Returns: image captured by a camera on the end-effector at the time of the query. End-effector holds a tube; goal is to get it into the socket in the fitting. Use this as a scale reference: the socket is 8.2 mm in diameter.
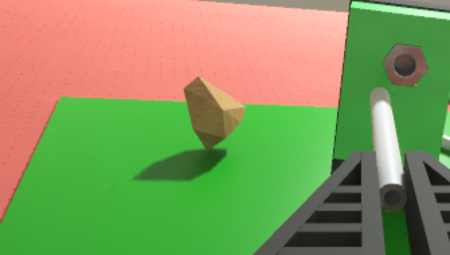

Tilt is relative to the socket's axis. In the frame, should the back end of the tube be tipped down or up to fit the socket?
down
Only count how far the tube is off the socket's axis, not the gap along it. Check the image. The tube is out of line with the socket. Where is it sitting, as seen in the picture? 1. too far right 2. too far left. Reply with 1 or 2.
2
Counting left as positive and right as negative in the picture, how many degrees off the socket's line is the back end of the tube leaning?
-2°
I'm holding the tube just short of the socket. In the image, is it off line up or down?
down
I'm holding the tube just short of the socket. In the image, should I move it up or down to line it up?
up
